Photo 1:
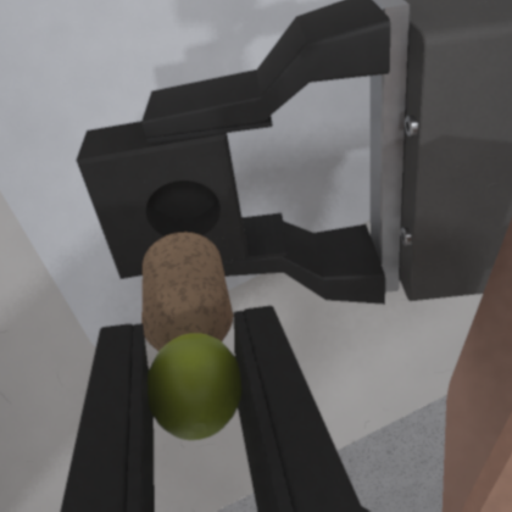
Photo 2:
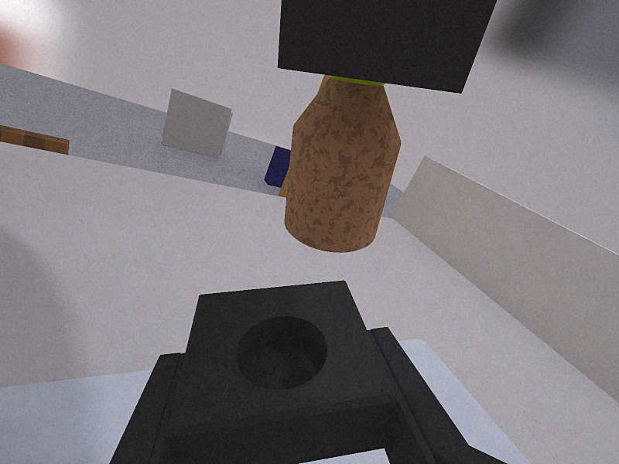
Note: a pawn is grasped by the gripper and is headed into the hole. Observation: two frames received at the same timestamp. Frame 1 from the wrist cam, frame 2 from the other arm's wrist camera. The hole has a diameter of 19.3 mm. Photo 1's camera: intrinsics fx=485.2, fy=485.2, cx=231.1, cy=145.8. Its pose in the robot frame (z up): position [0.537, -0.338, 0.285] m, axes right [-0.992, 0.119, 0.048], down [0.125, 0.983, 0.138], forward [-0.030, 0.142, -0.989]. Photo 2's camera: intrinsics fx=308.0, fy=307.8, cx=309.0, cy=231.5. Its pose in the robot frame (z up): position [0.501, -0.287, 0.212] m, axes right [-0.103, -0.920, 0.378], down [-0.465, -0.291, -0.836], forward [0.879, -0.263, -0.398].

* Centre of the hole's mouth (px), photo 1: [183, 211]
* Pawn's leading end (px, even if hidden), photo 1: [182, 264]
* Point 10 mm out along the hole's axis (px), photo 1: [183, 237]
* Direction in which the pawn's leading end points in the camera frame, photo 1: [-0.16, -0.39, 0.91]
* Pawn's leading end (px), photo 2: [329, 227]
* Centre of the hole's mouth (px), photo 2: [282, 348]
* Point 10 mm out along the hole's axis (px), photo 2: [280, 312]
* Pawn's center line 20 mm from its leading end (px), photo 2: [352, 101]
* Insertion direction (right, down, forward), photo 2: [0.00, 0.88, 0.47]
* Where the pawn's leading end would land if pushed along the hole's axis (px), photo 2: [325, 348]
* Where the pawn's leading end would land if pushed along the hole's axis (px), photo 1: [182, 181]
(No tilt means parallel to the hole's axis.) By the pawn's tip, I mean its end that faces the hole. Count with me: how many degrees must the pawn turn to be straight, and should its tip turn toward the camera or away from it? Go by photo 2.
4.1 degrees, toward the camera.
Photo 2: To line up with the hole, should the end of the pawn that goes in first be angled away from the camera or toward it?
toward
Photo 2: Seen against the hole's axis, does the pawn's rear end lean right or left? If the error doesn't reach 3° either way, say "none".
Right
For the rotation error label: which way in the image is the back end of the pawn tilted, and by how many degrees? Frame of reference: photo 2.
Right, 7.0°
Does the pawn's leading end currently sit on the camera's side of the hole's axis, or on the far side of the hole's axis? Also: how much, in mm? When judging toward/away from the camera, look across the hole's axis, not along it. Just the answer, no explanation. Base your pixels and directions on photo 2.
Camera's side, 0.3 mm
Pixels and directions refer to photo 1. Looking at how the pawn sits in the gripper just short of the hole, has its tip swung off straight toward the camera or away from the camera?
Its tip has swung 7.3° away from the camera.
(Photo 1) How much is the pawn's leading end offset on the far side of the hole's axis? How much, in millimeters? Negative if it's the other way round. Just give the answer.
-9.2
